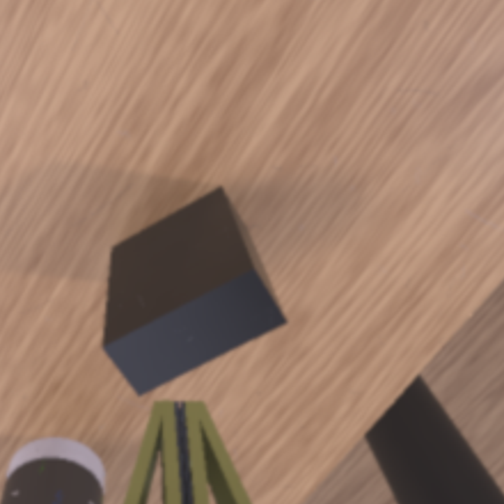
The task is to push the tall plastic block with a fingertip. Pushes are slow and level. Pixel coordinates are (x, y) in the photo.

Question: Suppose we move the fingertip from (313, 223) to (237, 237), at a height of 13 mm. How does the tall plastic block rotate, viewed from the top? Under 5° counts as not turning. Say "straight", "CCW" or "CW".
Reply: straight

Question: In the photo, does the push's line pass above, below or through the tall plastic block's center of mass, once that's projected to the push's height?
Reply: Through it

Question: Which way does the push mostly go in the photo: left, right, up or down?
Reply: left
